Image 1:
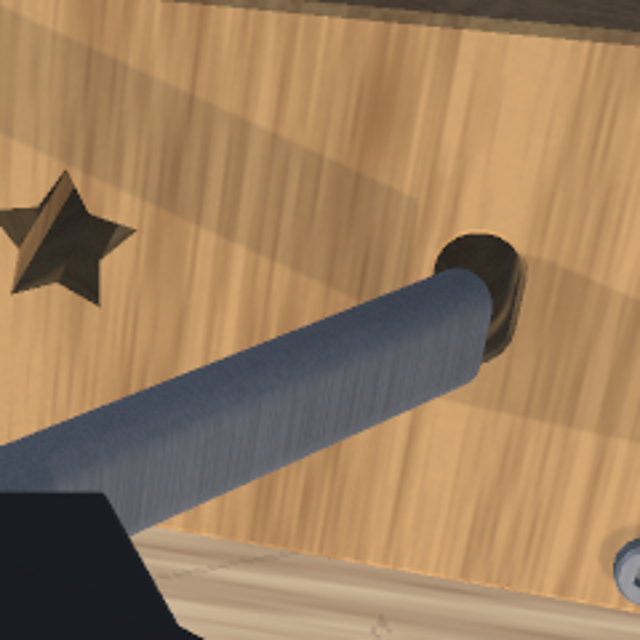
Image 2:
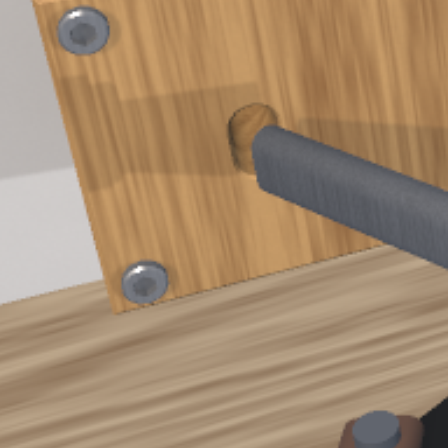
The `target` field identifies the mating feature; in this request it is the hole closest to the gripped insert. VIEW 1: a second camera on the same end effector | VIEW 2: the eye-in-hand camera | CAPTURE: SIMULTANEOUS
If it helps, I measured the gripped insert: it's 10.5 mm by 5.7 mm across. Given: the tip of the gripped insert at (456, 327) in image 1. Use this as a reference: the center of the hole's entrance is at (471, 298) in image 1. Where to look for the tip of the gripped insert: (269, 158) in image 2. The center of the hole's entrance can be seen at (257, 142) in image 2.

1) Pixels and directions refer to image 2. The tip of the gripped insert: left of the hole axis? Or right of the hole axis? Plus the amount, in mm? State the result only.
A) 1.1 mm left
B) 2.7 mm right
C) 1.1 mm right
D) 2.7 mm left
C
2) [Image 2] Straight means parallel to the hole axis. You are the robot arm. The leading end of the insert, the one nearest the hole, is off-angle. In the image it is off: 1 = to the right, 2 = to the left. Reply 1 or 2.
2
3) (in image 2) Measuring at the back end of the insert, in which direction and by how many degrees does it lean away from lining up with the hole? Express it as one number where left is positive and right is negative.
-33.7°
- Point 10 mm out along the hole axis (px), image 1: (468, 347)
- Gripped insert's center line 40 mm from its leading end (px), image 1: (116, 471)
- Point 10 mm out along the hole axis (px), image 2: (266, 176)
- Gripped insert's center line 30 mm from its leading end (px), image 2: (424, 221)
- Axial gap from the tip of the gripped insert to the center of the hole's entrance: 5.9 mm
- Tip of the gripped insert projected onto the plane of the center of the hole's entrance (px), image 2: (264, 138)
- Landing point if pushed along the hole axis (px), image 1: (458, 300)
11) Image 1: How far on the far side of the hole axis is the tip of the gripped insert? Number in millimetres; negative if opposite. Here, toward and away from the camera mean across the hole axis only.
0.1
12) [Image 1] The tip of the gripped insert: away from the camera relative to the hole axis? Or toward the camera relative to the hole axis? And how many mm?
Away, 0.1 mm
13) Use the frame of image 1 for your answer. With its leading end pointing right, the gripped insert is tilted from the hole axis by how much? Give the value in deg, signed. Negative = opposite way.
33.5
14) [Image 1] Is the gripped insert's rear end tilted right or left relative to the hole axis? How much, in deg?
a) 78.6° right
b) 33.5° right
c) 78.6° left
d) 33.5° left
d
